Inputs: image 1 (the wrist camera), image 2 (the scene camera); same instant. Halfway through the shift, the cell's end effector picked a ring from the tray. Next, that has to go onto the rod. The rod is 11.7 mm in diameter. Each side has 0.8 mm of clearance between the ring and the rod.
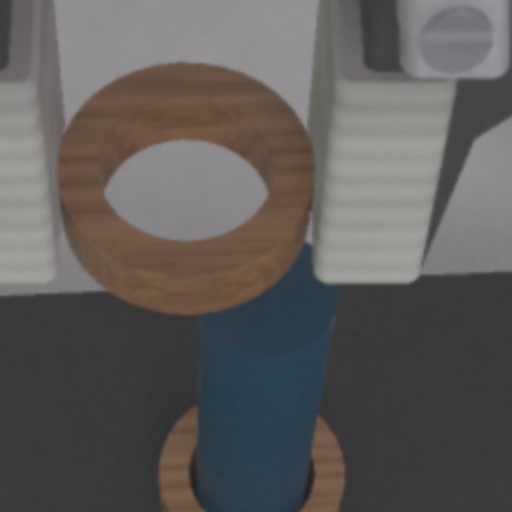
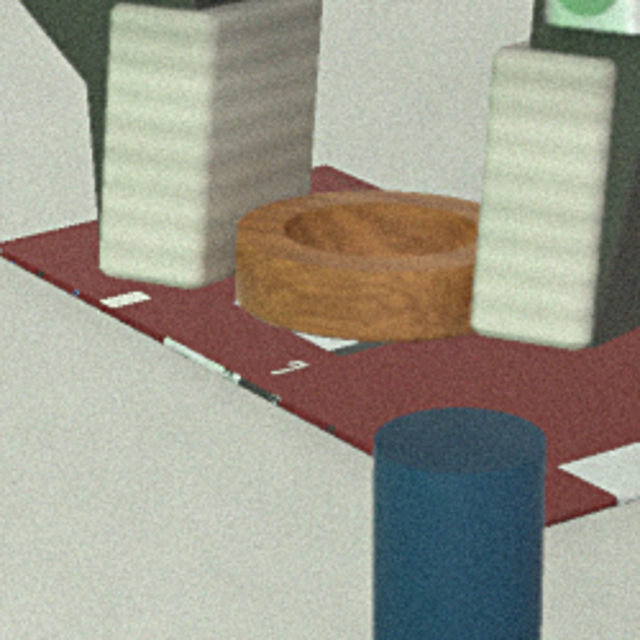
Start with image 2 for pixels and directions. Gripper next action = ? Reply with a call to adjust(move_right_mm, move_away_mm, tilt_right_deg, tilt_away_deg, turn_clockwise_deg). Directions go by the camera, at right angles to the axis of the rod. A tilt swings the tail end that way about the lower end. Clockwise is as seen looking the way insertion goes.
adjust(5.5, -4.7, -2, -3, 0)
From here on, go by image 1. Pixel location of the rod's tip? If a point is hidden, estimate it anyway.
(268, 292)
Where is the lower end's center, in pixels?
(186, 209)
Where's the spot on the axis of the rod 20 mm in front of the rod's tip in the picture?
(283, 135)
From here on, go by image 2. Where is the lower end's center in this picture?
(379, 299)
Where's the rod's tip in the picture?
(459, 440)
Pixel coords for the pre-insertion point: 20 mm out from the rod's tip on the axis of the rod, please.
(463, 157)
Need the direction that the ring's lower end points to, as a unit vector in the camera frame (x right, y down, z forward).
[0.01, 0.92, 0.39]
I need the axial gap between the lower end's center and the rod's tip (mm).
8.4 mm
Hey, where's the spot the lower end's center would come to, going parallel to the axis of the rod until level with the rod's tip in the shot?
(379, 413)
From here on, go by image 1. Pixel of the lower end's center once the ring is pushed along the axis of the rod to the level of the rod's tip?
(186, 270)
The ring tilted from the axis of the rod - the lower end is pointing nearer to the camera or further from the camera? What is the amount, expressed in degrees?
Nearer, 4 degrees
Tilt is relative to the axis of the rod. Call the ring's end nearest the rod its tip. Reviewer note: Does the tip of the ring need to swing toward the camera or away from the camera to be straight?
The tip needs to swing 4° away from the camera.
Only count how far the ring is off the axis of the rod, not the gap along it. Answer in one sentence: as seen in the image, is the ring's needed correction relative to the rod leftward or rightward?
Its needed correction is rightward.
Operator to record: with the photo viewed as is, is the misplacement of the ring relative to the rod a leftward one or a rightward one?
Leftward
